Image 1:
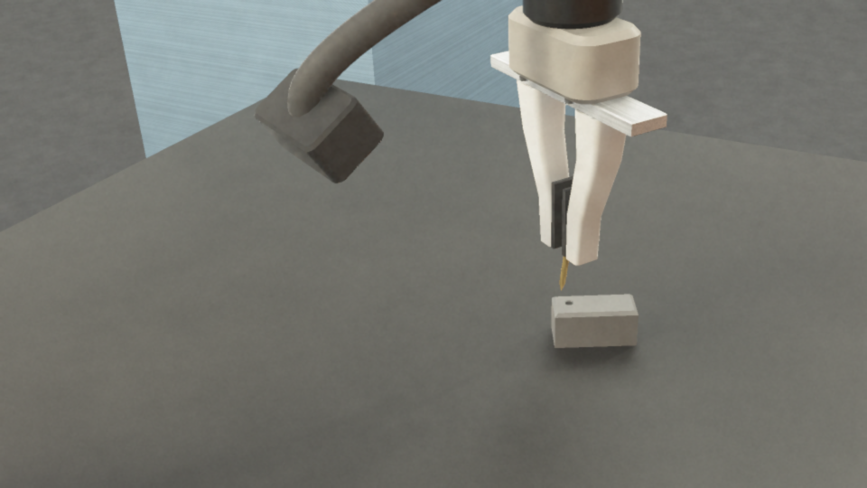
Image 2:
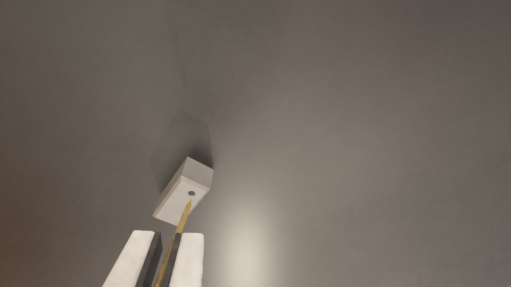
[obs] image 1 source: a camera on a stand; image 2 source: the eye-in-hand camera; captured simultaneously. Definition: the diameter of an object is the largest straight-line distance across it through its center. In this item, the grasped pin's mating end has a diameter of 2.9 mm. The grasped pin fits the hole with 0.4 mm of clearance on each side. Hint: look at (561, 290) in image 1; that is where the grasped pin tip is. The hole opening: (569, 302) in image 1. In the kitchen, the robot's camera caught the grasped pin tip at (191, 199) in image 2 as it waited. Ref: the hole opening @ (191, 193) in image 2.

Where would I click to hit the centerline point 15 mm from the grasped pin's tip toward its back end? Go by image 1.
(565, 264)

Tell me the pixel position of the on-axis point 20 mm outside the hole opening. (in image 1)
(569, 266)

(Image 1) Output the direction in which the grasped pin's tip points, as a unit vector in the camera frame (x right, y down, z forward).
[-0.06, 0.84, 0.54]

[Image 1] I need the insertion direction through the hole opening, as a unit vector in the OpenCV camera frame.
[0.05, 0.88, 0.48]

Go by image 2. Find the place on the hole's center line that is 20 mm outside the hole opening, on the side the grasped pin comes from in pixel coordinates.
(183, 223)

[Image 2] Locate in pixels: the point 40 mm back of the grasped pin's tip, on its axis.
(160, 277)

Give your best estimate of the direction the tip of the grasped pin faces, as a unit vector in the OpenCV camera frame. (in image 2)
[0.09, -0.59, 0.80]

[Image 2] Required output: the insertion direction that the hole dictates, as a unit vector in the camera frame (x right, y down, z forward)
[-0.03, -0.55, 0.83]

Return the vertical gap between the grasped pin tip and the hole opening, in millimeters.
7.5 mm

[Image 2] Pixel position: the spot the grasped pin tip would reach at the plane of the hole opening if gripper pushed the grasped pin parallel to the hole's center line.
(193, 189)

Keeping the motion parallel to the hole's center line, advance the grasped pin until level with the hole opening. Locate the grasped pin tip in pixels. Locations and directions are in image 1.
(561, 303)

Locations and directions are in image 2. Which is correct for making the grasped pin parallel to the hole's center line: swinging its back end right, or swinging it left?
Right

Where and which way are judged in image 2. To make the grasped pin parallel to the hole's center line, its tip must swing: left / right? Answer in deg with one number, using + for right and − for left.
-6

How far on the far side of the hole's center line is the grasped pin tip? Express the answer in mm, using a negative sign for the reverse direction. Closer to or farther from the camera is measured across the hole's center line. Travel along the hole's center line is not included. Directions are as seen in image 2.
-4.0

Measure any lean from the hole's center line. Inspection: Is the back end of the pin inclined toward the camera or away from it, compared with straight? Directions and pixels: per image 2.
The back end is inclined 5° away from the camera.

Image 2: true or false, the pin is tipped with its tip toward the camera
true
